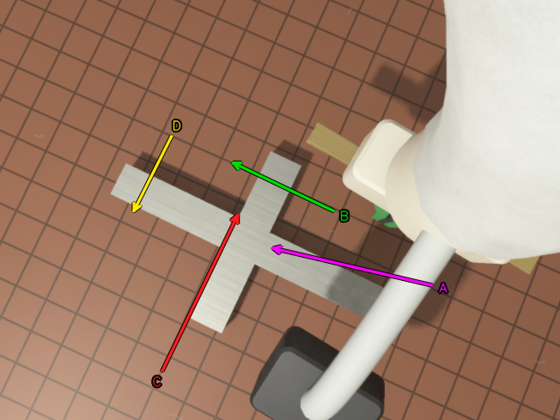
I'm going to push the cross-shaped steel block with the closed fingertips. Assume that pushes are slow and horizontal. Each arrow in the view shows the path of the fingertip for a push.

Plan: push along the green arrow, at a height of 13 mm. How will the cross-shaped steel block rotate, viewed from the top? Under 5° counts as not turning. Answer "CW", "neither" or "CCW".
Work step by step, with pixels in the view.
The push goes from (333, 210) to (233, 163).
In the view, it goes mostly left.
The center of mass is at (246, 240).
The push's line passes above the center of mass.
Pushing left, above the center of mass, turns it counterclockwise.
Answer: CCW
